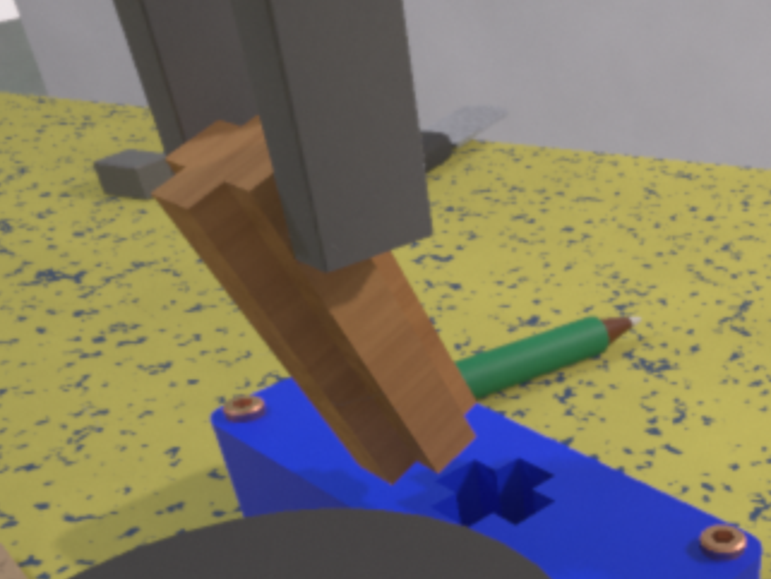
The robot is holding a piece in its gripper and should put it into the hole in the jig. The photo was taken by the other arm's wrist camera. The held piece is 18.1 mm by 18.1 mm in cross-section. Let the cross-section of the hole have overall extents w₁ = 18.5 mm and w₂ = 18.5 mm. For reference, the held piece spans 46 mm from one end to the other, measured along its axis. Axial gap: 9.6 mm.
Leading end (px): (418, 434)
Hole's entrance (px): (494, 491)
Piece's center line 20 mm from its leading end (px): (351, 332)
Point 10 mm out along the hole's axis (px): (487, 435)
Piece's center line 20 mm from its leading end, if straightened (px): (395, 307)
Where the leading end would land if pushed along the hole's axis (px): (428, 487)
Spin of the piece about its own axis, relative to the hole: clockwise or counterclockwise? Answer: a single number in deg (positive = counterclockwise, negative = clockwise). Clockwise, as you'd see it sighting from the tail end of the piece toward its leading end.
-1
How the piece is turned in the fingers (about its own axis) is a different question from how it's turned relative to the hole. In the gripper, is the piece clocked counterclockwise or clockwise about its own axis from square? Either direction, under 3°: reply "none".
none
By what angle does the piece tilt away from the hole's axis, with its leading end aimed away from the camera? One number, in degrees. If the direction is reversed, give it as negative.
11
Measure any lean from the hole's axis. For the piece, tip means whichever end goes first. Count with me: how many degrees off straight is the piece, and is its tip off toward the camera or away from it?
11 degrees, away from the camera.
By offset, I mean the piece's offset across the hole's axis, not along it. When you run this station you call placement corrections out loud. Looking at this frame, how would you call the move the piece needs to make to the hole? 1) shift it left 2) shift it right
2
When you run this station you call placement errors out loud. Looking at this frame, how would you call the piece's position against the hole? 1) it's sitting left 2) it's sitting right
1
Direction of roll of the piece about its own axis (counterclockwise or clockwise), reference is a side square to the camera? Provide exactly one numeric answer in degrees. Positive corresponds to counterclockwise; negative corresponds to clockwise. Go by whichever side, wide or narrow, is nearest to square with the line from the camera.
20
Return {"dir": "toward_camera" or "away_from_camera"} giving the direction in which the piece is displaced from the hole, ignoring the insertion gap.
{"dir": "away_from_camera"}
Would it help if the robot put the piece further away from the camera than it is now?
No
